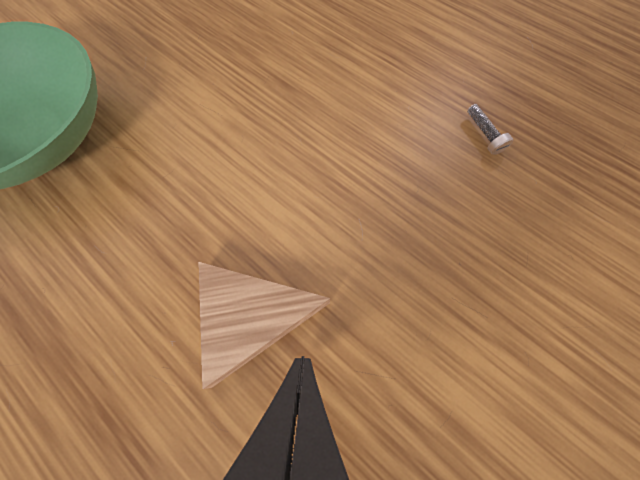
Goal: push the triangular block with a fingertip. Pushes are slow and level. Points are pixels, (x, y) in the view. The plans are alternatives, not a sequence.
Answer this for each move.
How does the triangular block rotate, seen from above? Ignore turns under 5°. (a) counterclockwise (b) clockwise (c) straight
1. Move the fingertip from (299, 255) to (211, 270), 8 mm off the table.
a
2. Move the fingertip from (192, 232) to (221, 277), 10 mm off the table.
a
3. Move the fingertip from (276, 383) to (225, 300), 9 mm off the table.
b
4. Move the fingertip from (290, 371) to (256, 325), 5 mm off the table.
c
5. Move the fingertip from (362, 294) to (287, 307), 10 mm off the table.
c
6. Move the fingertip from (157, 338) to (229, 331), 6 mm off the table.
a
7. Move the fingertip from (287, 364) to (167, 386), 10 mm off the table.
b
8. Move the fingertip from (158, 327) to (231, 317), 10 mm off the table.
c
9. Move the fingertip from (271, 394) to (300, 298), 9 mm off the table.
a
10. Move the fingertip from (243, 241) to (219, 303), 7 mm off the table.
a
